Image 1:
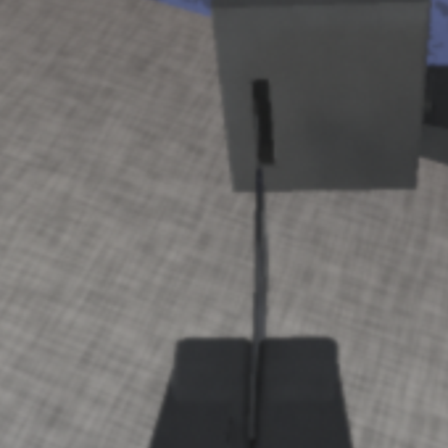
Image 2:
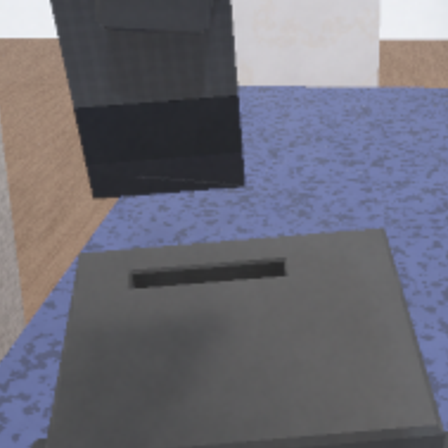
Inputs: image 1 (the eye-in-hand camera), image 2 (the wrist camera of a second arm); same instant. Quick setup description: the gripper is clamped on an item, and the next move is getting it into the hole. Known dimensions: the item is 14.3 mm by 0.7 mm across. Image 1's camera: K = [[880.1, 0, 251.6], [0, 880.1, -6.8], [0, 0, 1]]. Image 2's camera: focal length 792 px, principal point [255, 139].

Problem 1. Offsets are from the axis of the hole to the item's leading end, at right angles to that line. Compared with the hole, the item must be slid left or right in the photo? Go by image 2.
Right
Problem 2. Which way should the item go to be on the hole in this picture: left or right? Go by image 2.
right
